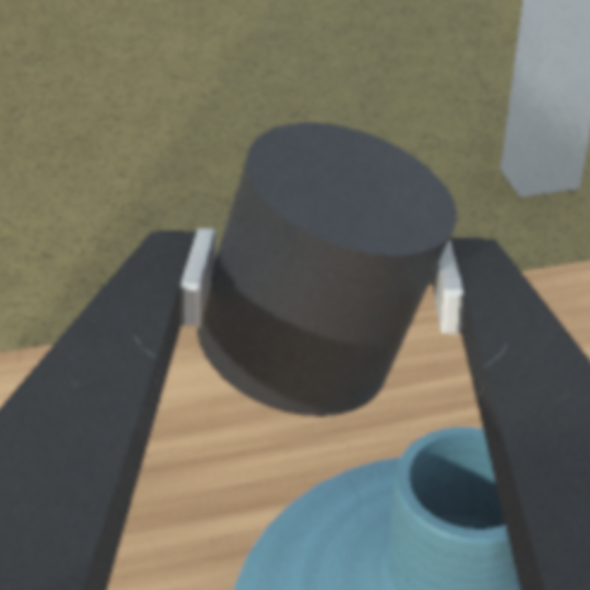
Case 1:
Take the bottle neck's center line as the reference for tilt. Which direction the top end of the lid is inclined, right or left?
It is inclined to the right.

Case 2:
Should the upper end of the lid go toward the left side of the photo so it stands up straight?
Yes

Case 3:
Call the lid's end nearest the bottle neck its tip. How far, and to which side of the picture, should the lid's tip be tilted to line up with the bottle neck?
15° to the right

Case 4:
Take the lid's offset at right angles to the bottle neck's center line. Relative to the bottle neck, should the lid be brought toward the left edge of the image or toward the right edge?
It should be brought toward the right edge.

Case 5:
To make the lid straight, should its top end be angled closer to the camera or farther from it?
It should be angled closer to the camera.

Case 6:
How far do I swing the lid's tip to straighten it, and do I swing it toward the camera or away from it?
2°, away from the camera

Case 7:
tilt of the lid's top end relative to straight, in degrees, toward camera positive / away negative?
-2°
